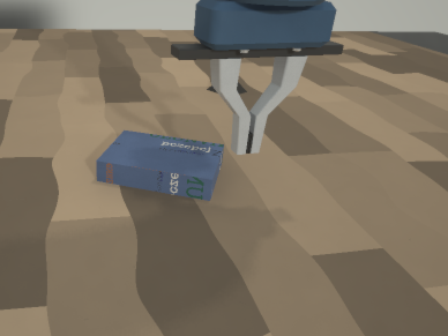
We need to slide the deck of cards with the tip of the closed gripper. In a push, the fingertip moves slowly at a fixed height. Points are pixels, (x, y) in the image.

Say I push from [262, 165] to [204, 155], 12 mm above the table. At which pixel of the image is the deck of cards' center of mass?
[163, 162]

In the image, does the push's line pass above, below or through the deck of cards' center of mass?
Above it

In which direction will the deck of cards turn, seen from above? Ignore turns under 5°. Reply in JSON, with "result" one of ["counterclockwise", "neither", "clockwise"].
{"result": "counterclockwise"}
